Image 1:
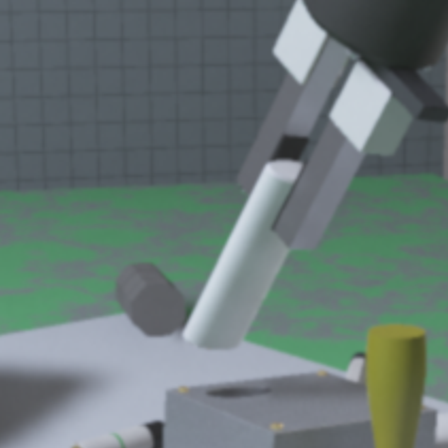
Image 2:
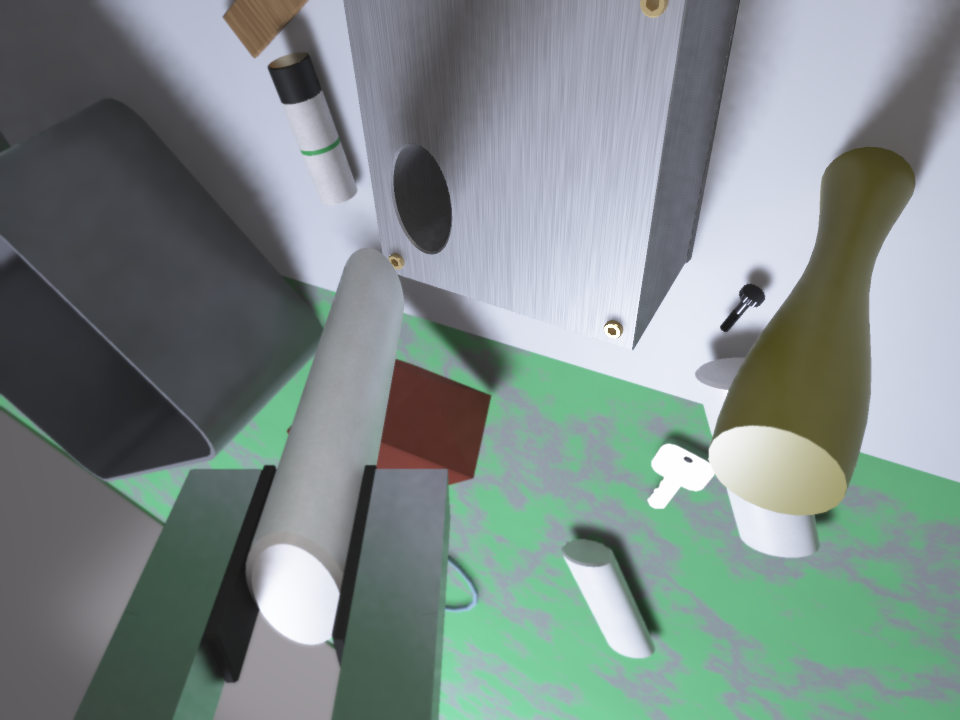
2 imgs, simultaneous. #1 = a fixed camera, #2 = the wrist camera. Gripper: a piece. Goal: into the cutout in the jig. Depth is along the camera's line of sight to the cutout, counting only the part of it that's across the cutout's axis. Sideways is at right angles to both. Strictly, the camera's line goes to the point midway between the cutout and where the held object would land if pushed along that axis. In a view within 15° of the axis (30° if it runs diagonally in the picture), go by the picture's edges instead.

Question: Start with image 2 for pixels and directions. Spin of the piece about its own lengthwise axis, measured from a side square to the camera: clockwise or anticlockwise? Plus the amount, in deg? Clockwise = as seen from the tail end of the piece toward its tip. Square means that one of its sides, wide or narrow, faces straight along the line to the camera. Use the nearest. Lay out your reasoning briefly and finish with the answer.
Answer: Across its tip, its midline runs from (347, 296) to (399, 295)
Square to the camera, that would run from (348, 289) to (398, 302)
So it's rolled about 18° anticlockwise
So: 18° anticlockwise
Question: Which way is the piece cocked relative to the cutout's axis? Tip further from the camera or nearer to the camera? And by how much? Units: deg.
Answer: 25° further
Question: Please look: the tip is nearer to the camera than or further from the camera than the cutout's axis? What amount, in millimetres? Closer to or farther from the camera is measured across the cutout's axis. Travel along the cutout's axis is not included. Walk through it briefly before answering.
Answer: Image 2: tip at (373, 296), cutout at (421, 201)
Image 1: tip at (211, 340), cutout at (238, 391)
Let g be the gap along the axis, d the offset away from image 2's camera, and s the offset downward in image 2
s ≈ 9.9 mm
In image 2 it looks 24.2 mm out along the axis: 0.71 g + 0.7 d - 0.03 s = 24.2
In image 1 it looks -12.5 mm across the axis (right is positive): -0.99 d - 0.14 s = -12.5
Solving: g = 23.4 mm, d = 11.2 mm
So: 11.2 mm further
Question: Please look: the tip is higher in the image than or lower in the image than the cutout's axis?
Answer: lower
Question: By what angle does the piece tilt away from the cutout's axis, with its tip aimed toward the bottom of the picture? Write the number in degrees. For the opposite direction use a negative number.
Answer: -17
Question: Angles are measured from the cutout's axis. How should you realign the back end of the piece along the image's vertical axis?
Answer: Tilt it up
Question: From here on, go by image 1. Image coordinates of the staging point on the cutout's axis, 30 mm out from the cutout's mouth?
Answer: (242, 322)
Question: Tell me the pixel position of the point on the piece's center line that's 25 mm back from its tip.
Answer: (235, 293)
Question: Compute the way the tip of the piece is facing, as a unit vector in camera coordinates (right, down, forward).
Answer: [-0.41, 0.75, 0.52]
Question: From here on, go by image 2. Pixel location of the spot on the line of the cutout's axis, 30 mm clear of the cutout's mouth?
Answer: (349, 260)
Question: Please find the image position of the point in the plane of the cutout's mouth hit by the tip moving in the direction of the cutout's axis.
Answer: (423, 249)
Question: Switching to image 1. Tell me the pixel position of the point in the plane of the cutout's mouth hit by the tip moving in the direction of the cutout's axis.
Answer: (208, 394)
